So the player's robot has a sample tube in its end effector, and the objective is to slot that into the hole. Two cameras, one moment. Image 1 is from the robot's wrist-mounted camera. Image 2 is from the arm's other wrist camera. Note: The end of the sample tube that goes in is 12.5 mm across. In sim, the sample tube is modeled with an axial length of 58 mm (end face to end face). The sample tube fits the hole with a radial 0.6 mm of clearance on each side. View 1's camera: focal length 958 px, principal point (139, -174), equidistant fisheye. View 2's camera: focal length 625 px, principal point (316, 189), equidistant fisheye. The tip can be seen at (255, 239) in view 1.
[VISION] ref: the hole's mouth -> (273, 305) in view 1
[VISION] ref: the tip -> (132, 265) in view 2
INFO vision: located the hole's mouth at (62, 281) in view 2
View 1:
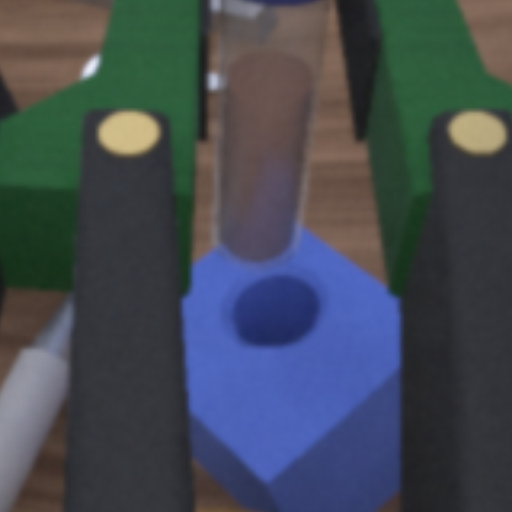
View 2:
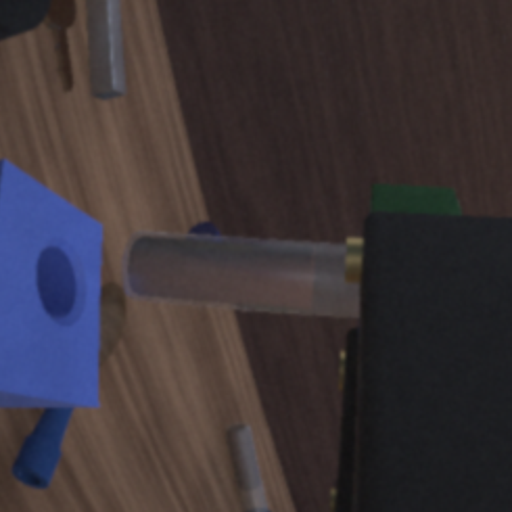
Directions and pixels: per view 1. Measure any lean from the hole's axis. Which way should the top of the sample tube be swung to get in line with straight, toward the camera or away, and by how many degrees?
Away from the camera, 2.5°
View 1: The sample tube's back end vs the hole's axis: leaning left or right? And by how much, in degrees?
Right, 13.7°
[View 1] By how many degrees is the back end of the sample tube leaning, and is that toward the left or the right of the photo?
13.7°, toward the right.
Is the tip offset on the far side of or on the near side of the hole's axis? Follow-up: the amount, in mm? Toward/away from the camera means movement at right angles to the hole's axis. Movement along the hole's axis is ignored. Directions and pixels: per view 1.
Far side, 2 mm
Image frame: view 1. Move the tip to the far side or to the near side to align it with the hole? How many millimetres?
Near side, 2 mm
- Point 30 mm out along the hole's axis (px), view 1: (235, 185)
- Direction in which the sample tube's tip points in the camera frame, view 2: [-1.00, -0.05, 0.05]
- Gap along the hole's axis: 14 mm
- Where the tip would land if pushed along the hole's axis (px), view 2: (67, 273)
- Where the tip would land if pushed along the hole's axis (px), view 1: (272, 292)
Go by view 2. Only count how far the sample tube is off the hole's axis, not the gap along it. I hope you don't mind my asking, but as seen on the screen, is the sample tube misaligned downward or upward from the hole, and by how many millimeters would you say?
Upward, 1 mm
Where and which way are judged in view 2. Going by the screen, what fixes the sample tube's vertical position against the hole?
Bring it lower
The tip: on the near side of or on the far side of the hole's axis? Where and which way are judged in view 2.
Far side
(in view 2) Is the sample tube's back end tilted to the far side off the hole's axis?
Yes
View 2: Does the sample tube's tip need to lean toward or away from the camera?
It needs to lean away from the camera.
